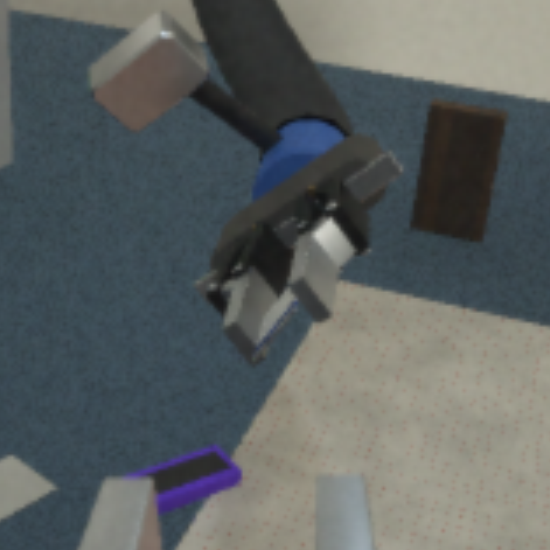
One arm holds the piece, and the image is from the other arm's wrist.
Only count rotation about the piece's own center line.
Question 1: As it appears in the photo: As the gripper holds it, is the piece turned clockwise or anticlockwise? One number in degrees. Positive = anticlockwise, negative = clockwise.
18
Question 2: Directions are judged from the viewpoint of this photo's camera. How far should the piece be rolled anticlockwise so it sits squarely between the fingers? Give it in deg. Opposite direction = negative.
-18
